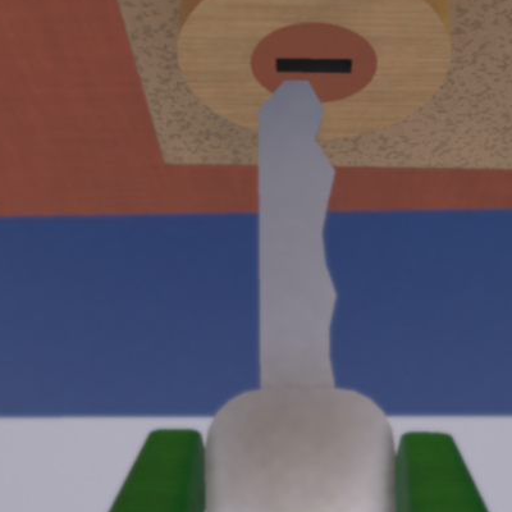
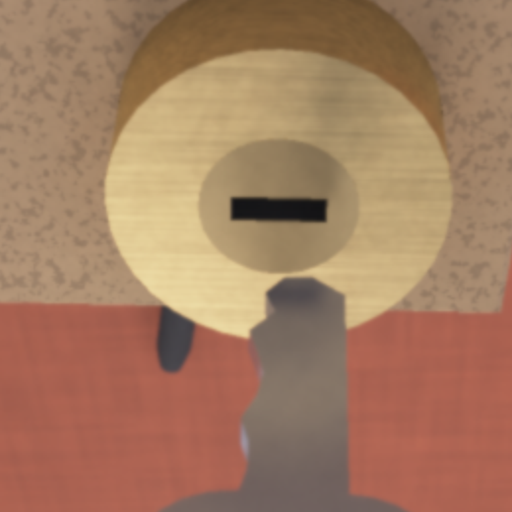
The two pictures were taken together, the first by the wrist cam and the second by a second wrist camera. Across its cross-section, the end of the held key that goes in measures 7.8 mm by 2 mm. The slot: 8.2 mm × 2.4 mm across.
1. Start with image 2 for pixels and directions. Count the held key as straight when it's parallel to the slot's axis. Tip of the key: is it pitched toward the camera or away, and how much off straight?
Away, 11°

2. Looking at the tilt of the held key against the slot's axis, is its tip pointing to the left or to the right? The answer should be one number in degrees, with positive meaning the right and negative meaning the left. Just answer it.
1

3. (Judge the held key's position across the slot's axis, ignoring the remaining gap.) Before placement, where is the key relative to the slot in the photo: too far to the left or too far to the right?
It's too far to the right.

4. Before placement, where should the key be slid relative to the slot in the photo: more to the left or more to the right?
It should be slid more to the left.

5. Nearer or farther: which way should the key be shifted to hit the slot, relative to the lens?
Nearer
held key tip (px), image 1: [296, 84]
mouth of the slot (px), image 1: [313, 65]
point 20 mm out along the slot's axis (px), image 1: [312, 234]
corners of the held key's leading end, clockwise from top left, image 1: [284, 80], [308, 80], [307, 88], [285, 88]
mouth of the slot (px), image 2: [278, 209]
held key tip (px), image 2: [298, 287]
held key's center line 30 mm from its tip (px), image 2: [290, 497]
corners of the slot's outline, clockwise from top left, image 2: [230, 196], [327, 198], [326, 222], [230, 220]
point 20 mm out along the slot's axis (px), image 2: [276, 368]
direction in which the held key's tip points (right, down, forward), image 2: [0.02, -0.61, 0.79]
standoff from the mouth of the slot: 5.3 mm
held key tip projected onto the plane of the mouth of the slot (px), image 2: [298, 248]
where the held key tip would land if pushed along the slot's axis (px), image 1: [297, 40]

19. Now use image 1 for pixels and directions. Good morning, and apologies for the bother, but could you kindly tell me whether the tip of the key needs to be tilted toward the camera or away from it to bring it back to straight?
Away

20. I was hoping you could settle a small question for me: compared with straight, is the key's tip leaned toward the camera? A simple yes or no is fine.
Yes
